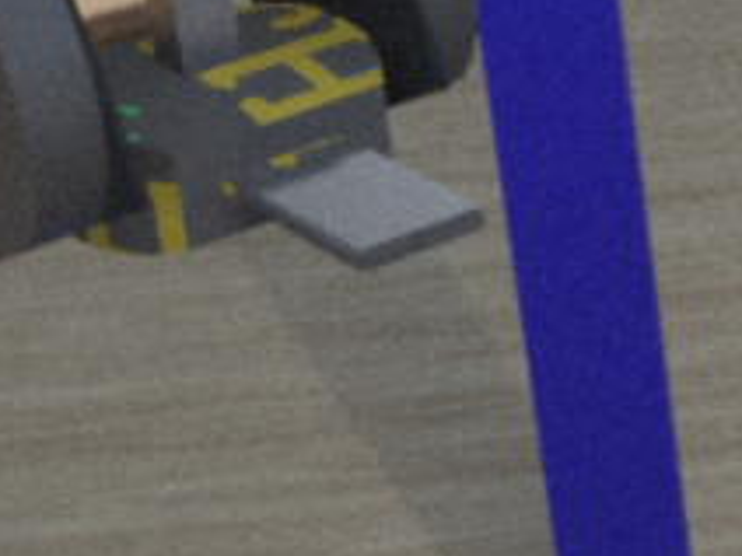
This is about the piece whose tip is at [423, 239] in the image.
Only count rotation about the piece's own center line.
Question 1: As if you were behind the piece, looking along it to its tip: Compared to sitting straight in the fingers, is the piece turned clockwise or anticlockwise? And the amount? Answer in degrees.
2.7° anticlockwise
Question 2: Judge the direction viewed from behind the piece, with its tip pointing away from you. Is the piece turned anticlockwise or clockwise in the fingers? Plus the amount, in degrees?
2.7° anticlockwise
